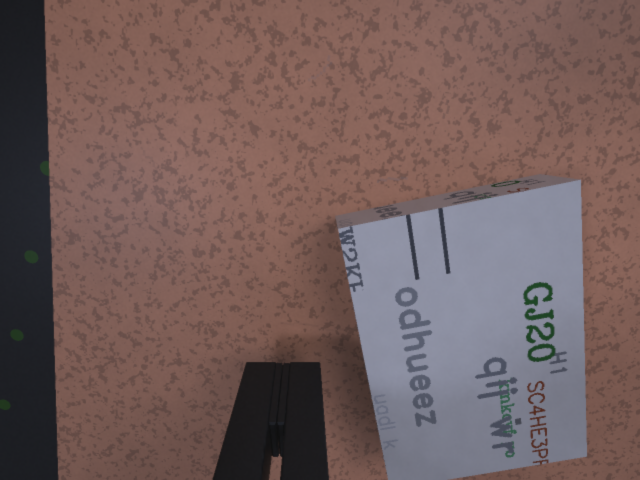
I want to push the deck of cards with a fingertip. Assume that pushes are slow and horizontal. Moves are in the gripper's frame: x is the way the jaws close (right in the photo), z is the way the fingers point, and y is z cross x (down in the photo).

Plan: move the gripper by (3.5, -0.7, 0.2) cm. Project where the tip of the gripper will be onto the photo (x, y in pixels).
(403, 356)

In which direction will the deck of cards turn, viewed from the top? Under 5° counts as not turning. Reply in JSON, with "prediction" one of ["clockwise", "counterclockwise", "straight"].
{"prediction": "straight"}
